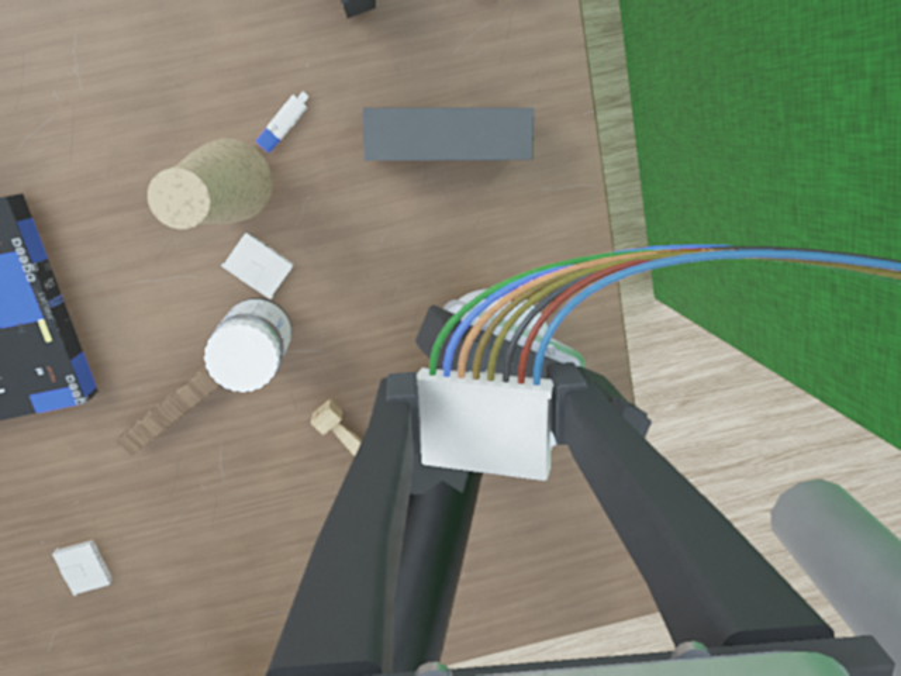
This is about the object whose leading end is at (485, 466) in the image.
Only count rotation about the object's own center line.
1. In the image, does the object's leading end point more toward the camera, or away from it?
away

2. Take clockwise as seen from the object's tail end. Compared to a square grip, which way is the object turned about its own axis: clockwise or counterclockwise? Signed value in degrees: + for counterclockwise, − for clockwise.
-21
